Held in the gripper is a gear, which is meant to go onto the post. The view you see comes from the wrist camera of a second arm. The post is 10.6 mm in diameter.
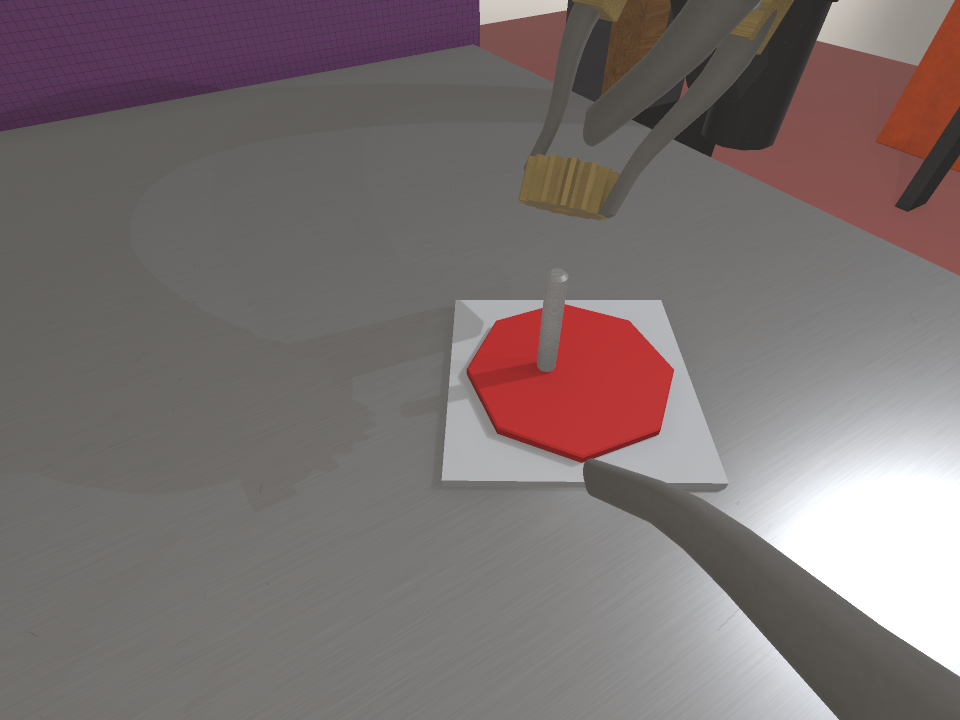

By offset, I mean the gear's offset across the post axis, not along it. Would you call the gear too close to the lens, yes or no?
Yes
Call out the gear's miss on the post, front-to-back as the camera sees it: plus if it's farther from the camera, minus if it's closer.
-5.1 mm
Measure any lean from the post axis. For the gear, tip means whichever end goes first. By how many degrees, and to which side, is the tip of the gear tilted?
7° to the left
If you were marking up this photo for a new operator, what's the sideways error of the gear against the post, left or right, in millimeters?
Left, 1.2 mm
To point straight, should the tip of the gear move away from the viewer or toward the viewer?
away
